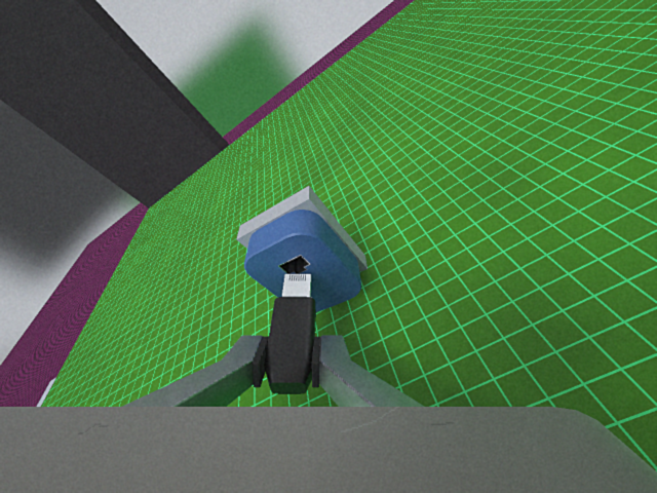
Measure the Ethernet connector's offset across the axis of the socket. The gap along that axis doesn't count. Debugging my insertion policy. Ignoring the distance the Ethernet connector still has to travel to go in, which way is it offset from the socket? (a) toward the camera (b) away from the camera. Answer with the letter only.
b

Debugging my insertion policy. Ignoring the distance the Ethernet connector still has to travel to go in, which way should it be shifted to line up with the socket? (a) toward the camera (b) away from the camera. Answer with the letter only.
a

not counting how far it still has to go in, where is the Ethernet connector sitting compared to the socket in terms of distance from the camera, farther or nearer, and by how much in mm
farther, 7.2 mm

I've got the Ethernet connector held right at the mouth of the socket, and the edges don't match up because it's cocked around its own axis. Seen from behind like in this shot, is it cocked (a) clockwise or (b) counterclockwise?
a

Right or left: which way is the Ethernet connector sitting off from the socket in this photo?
right

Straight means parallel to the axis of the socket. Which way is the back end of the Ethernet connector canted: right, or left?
It's canted left.
